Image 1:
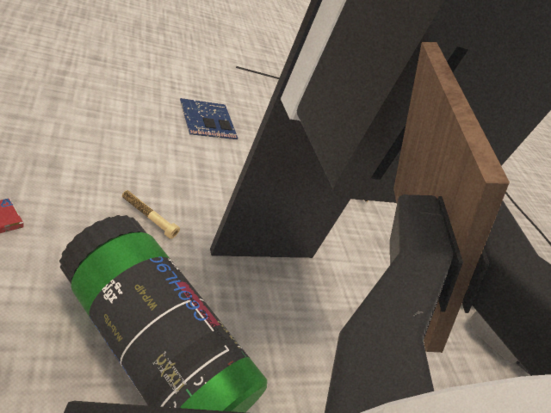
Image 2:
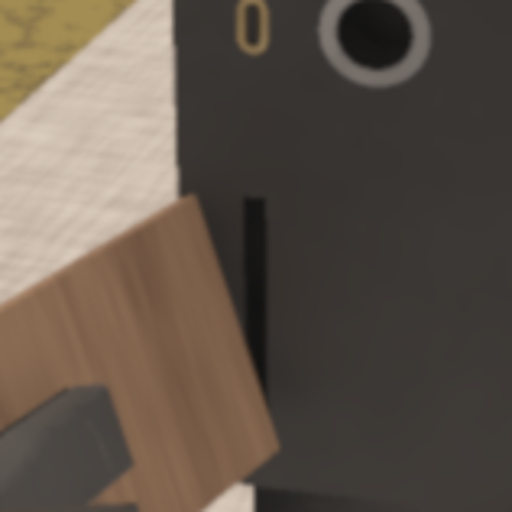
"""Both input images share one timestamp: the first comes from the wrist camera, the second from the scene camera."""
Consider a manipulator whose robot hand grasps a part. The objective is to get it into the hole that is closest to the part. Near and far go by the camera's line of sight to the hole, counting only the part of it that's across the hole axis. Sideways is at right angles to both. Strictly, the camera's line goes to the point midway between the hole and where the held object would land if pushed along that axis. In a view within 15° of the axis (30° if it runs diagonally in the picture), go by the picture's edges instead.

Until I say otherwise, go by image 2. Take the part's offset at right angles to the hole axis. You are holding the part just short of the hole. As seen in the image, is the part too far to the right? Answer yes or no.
No
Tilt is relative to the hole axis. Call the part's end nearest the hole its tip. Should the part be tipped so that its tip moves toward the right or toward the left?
Its tip should move toward the left.
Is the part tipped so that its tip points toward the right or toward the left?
Its tip points toward the right.
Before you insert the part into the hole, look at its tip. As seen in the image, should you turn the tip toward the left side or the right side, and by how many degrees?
The left side, 19 degrees
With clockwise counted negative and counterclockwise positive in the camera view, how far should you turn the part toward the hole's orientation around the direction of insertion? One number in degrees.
-21°
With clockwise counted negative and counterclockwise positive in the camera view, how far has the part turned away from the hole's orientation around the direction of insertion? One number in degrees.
+21°
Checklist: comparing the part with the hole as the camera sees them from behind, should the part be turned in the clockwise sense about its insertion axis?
Yes
